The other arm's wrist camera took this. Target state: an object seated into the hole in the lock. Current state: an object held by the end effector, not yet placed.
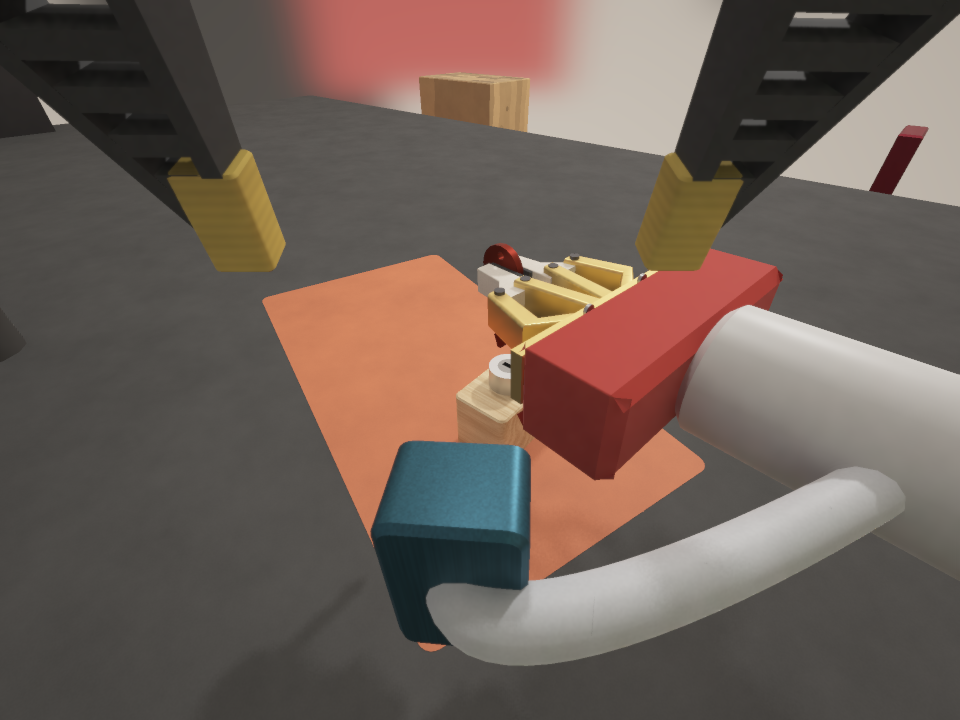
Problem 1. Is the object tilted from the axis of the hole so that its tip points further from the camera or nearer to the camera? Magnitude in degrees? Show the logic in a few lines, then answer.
Tip at (500, 346)
50 mm back along its center line: (503, 259)
If it were straight, that would be at (503, 259)
The difference has a component of 0.0 px nearer to the camera
At about 0.93 px/mm, that's 0.0 / 0.93 = 0.0 mm
Its upper end leans asin(0.0 / 50) = 0° that way
Final answer: 0 degrees
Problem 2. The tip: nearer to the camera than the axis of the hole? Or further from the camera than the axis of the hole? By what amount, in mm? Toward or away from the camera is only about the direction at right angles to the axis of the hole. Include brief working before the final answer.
Tip at (500, 346), hole at (508, 365)
Gap along the axis ≈ 28.7 mm
Pushed straight in, it lands at (499, 386)
Its miss has a component of 21.2 px nearer to the camera
Scale that way ≈ 1.09 px/mm
Offset = 21.2 / 1.09 = 19.4 mm
Final answer: Nearer, 19.4 mm
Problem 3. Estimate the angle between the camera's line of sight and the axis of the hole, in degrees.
51 degrees
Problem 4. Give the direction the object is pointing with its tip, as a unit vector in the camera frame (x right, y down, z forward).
[0.00, 0.79, 0.61]
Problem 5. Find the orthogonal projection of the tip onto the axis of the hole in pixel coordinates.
(510, 326)
